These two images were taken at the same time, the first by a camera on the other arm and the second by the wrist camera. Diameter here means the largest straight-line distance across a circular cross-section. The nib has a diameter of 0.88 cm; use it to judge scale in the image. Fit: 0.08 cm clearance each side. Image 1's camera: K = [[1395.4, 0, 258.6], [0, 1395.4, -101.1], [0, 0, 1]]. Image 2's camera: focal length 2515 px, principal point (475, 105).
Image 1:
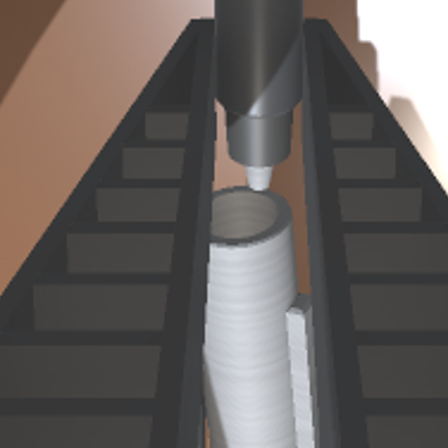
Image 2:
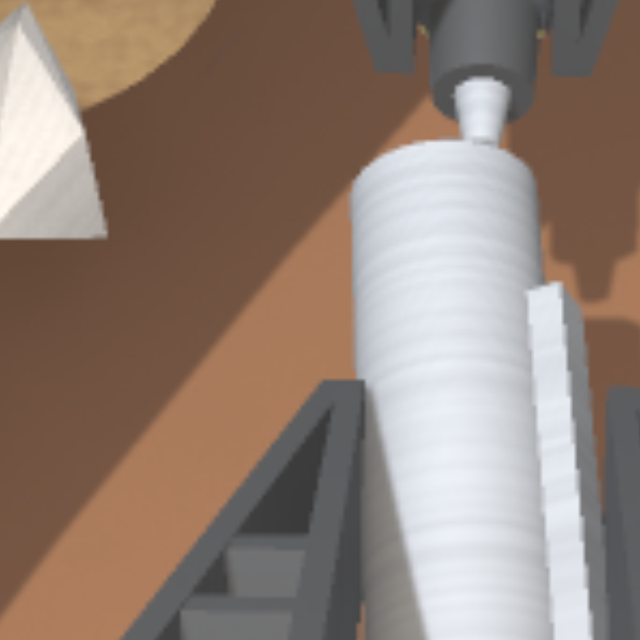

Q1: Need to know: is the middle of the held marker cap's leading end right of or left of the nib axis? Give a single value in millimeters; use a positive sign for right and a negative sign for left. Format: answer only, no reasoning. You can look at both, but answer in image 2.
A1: -2.7
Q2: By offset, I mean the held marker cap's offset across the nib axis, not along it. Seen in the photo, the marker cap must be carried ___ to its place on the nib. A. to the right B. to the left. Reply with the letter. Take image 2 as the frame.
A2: A
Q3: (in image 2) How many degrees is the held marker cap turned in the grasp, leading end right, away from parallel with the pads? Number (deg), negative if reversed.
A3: -4
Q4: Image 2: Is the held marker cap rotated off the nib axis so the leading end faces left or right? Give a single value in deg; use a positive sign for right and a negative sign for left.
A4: -4
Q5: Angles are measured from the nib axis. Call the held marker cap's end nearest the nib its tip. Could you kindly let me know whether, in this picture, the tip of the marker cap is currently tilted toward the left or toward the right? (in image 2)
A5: The tip is tilted toward the left.
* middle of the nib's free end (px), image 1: (259, 184)
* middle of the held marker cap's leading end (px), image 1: (238, 214)
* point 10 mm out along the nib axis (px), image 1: (259, 250)
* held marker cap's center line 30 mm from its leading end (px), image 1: (256, 401)
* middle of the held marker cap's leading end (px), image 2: (443, 192)
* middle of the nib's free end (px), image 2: (481, 148)
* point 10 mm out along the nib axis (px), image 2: (478, 258)
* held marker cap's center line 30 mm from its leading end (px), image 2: (464, 556)
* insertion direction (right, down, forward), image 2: [0.02, -0.79, 0.61]
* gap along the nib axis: 4.3 mm
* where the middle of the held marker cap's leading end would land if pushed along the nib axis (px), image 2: (445, 145)
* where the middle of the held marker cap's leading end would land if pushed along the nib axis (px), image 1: (238, 185)
